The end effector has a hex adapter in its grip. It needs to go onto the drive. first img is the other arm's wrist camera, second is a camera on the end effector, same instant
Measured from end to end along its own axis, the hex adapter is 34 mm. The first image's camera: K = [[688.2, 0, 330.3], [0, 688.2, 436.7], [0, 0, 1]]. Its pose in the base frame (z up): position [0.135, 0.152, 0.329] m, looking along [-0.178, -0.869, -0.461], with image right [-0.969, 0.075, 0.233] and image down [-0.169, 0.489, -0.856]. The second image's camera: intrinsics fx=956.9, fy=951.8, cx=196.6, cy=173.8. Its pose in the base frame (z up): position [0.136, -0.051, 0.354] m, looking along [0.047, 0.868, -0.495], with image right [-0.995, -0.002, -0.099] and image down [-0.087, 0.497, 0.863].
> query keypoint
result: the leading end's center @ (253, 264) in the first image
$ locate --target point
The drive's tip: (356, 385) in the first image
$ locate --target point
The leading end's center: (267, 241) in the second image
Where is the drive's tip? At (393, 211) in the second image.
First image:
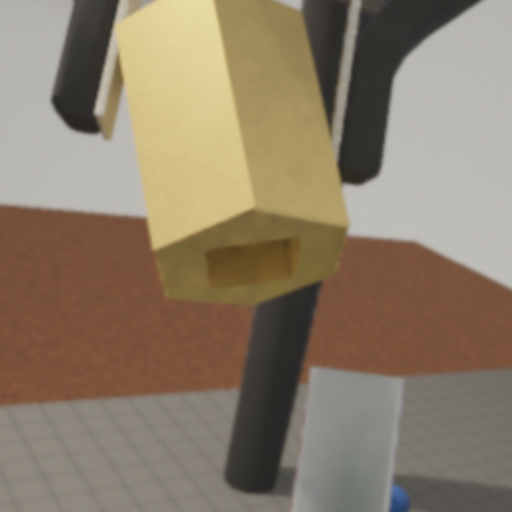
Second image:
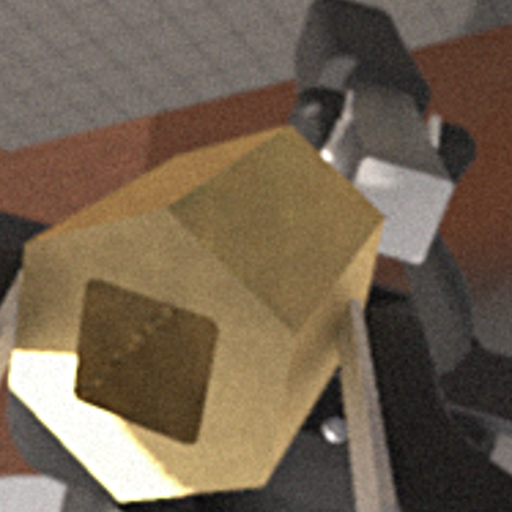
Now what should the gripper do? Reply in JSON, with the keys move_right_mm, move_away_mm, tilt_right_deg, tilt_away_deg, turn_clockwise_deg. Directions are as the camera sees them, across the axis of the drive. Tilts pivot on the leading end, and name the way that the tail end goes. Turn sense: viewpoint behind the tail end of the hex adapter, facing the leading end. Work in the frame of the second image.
{"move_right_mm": 16.3, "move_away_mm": 4.7, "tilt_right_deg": 18, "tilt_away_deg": 8, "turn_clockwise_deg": 7}
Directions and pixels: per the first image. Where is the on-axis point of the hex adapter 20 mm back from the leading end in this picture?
(228, 140)
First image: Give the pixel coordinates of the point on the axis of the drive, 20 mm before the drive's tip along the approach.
(373, 255)
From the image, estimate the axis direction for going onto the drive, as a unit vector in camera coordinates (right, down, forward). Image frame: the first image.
[-0.13, 0.97, -0.19]
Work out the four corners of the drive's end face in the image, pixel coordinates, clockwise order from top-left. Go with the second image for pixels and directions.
(363, 156), (455, 182), (421, 264), (332, 239)
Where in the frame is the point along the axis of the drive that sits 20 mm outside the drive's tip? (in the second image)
(413, 279)
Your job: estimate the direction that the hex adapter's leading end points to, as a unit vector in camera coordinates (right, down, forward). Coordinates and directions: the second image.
[0.39, -0.25, 0.88]
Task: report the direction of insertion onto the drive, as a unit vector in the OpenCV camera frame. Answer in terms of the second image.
[0.08, -0.36, 0.93]
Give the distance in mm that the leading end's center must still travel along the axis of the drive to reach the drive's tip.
15 mm
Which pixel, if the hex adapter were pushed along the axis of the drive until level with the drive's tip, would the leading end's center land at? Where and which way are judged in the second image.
(267, 195)
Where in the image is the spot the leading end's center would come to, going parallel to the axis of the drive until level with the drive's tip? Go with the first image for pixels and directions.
(236, 364)
